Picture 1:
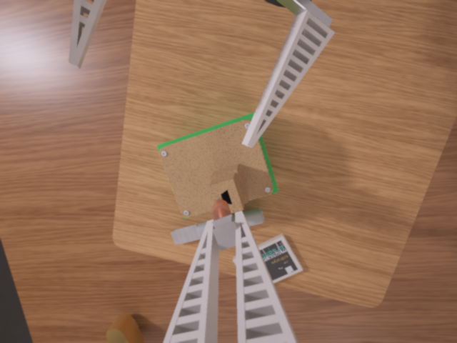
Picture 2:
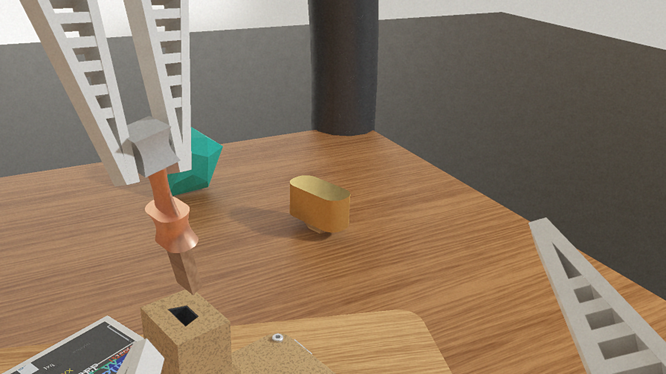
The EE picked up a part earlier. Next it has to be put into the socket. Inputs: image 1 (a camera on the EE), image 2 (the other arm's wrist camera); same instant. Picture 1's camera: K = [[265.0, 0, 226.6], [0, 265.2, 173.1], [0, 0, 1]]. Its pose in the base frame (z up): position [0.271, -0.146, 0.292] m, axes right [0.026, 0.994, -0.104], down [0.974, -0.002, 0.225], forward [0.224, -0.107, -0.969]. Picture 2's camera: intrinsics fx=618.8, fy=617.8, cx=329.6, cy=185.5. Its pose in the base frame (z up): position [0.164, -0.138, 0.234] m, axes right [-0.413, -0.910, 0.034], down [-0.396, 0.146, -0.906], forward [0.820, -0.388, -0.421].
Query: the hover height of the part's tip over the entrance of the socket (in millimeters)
10.0 mm

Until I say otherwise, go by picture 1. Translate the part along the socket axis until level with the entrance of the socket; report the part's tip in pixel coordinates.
(222, 198)

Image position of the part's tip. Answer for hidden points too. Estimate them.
(220, 203)

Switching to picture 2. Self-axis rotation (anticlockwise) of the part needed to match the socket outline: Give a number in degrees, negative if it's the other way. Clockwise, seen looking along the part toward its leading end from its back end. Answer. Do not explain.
-2

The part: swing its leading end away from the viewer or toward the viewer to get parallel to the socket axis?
Toward

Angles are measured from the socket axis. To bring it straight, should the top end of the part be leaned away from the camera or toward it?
Lean it 5 degrees away from the camera.

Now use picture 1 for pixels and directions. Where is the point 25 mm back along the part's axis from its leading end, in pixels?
(222, 215)

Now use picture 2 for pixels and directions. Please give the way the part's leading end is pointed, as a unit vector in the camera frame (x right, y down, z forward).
[0.12, 0.84, 0.53]

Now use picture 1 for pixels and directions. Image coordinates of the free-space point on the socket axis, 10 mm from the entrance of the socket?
(224, 202)

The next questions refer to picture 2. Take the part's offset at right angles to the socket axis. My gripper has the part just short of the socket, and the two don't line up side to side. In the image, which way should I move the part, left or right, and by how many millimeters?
Left, 2.7 mm

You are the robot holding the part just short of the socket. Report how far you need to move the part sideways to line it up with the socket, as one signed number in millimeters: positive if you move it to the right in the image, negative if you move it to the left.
-2.7 mm

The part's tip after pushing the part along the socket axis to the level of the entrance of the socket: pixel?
(192, 311)

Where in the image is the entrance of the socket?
(184, 314)

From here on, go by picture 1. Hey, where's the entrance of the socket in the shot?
(226, 198)

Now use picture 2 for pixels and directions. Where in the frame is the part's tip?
(191, 285)

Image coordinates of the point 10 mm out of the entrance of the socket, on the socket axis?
(182, 288)

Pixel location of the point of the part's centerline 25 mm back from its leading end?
(171, 222)
